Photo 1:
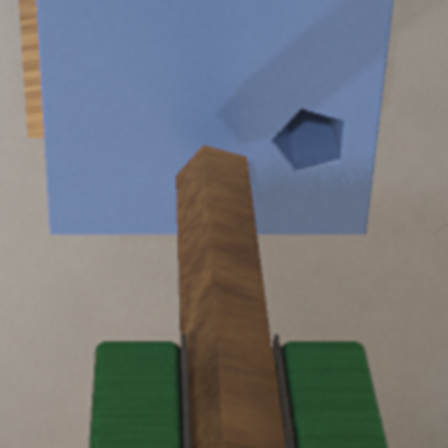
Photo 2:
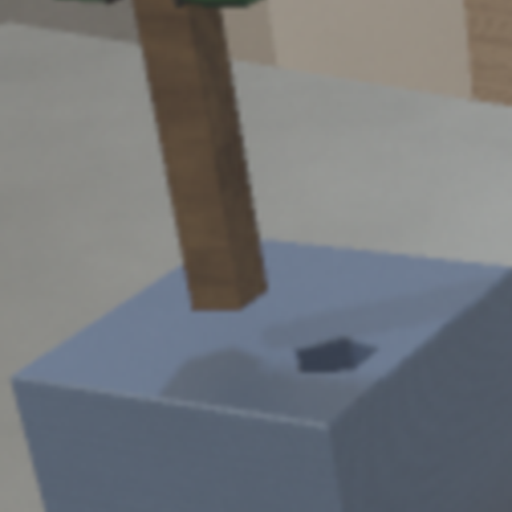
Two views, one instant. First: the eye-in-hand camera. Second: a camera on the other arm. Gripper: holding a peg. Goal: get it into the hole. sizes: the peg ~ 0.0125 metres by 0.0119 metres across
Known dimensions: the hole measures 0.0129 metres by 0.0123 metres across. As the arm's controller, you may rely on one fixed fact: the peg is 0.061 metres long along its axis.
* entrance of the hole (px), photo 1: (310, 141)
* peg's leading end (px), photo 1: (214, 175)
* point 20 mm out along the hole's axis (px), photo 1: (326, 211)
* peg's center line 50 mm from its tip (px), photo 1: (233, 403)
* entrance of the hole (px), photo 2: (333, 355)
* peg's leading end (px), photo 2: (226, 296)
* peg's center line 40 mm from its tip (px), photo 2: (176, 25)
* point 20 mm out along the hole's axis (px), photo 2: (314, 227)
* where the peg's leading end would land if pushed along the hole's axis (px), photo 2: (235, 346)
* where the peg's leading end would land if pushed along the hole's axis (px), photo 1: (212, 148)
